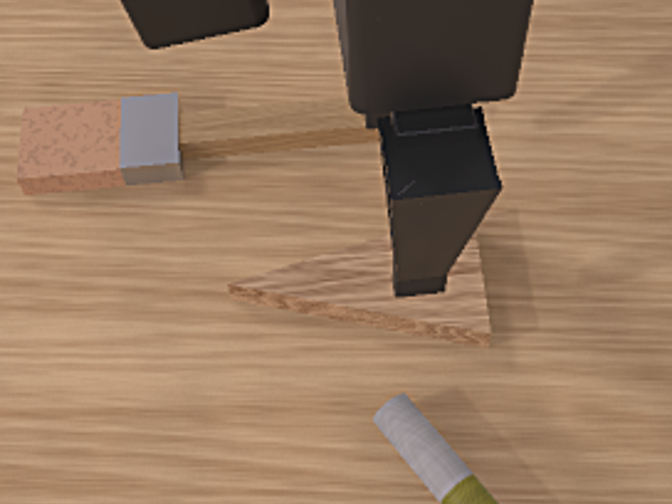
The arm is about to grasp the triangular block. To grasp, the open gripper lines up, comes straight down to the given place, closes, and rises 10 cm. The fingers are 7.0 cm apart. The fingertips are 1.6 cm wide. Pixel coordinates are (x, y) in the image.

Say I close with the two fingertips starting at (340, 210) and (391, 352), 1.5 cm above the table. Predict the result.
A finger catches its edge, and pushes it aside.
